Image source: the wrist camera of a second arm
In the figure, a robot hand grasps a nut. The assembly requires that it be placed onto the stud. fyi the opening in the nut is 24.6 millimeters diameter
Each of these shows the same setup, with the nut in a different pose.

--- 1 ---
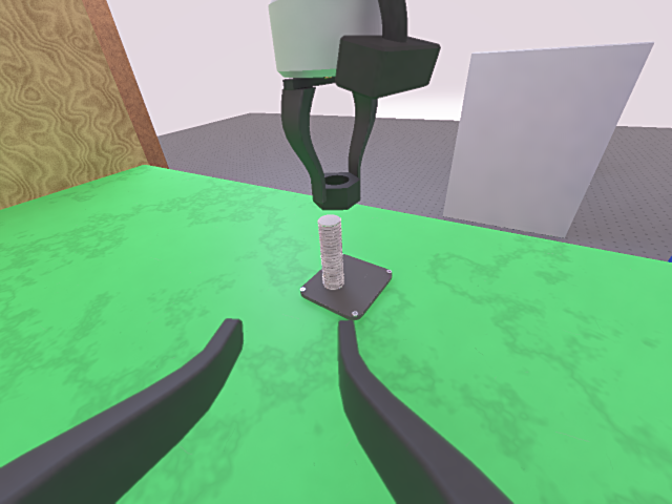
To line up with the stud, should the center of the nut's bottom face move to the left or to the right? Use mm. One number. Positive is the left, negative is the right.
8
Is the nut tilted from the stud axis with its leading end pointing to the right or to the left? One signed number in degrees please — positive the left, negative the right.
0
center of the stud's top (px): [329, 219]
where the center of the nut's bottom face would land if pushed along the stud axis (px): [337, 222]

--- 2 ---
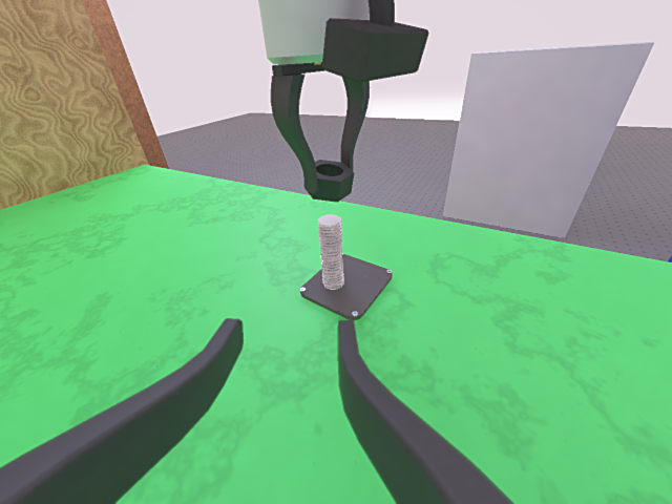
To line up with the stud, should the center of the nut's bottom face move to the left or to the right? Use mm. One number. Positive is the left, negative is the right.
0
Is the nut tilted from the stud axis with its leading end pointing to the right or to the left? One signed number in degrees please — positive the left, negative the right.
8
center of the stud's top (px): [329, 219]
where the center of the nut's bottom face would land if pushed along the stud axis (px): [329, 219]

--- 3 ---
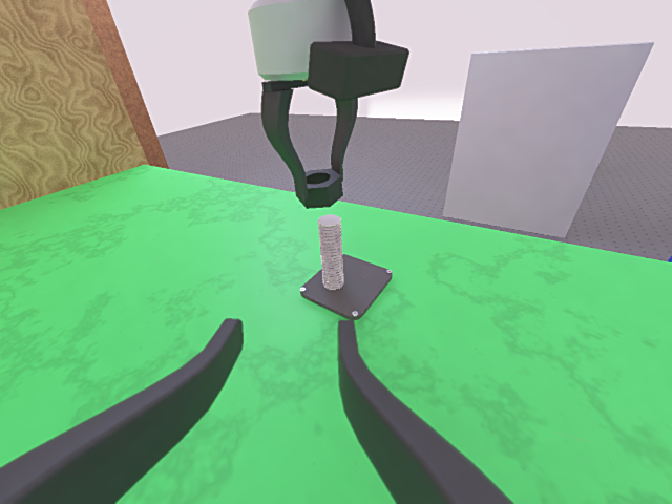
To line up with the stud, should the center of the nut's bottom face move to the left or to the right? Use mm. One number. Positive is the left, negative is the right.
-7
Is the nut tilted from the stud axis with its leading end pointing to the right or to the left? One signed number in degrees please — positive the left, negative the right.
-4
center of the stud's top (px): [329, 219]
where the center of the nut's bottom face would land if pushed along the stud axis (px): [322, 217]

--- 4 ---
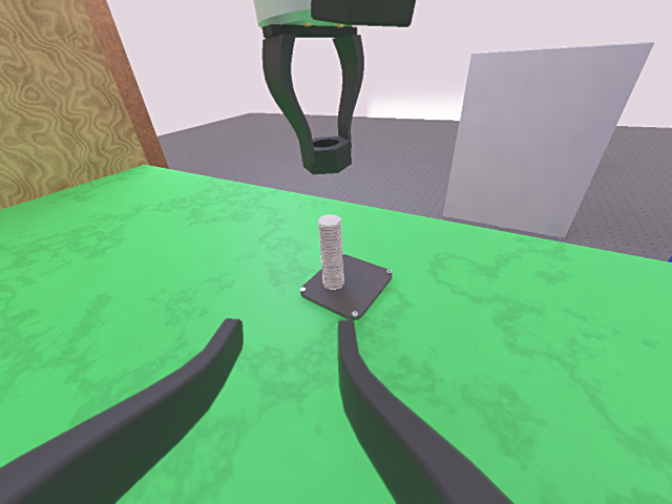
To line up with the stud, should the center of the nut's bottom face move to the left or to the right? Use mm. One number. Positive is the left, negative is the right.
1
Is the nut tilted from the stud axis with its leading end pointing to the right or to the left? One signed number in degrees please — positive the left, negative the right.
-2
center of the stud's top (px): [329, 219]
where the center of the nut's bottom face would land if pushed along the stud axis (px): [330, 216]
